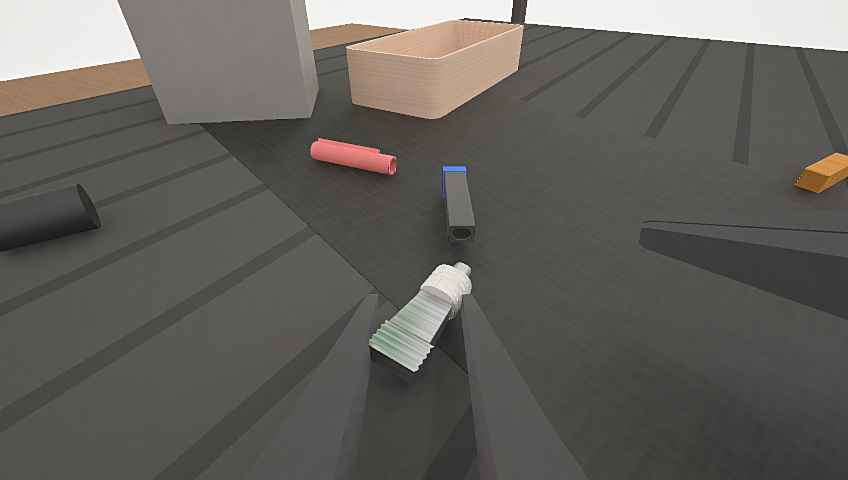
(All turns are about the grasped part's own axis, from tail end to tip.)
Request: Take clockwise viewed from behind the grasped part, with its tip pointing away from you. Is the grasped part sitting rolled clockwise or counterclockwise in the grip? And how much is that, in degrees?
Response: Clockwise, 8°
